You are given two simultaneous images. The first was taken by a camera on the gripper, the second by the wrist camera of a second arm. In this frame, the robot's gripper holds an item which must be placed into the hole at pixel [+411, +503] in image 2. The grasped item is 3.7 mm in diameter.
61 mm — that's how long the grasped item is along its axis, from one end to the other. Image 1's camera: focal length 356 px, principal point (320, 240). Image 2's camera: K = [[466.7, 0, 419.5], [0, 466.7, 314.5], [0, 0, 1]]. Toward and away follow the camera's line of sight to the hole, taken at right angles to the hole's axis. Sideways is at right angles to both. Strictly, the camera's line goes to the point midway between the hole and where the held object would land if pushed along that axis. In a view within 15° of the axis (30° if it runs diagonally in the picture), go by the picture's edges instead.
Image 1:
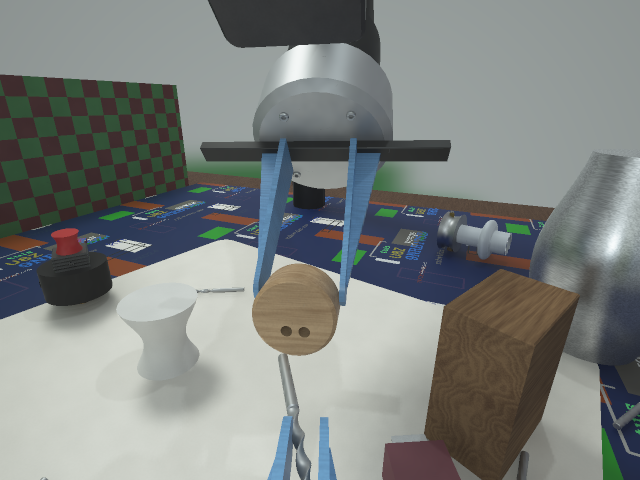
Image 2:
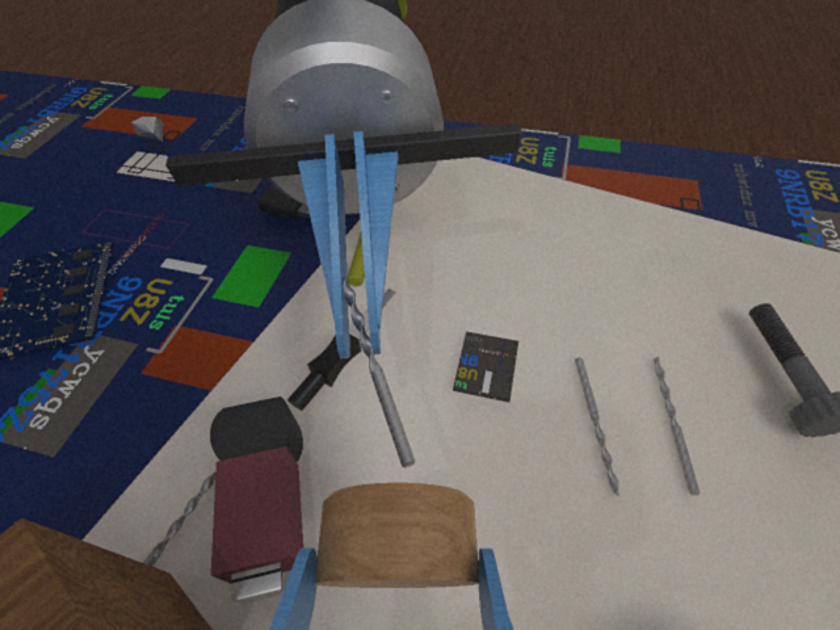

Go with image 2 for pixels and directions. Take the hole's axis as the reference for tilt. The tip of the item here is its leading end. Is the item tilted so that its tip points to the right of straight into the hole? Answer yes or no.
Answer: yes

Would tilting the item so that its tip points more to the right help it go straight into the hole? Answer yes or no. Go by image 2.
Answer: no

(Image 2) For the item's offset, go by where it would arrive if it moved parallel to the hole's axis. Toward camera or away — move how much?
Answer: 4.8 mm toward the camera.

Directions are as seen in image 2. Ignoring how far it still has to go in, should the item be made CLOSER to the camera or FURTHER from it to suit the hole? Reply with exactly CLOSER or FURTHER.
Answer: CLOSER

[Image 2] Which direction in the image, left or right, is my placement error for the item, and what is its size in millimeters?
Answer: Left, 0.7 mm

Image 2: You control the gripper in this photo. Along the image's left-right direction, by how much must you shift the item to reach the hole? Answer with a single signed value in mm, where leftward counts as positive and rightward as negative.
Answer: -0.7 mm
